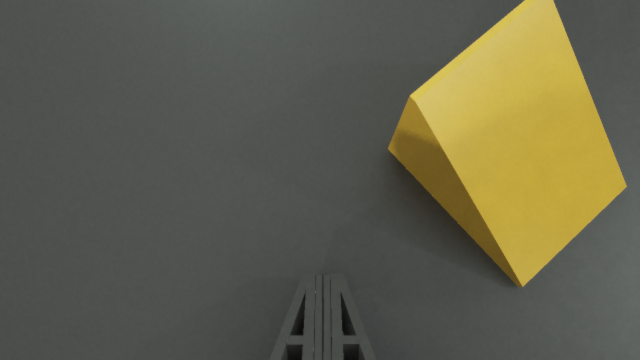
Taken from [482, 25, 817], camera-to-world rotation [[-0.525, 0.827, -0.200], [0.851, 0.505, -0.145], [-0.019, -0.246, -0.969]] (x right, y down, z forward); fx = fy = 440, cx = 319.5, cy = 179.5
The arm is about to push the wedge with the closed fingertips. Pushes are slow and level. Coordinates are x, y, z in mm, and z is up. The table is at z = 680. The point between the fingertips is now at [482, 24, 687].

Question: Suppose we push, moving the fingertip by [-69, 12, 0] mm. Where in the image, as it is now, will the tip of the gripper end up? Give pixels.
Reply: [470, 117]

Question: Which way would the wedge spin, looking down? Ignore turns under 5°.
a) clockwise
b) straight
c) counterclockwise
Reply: a

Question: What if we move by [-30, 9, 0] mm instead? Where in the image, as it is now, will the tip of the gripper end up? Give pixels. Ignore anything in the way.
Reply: [401, 216]
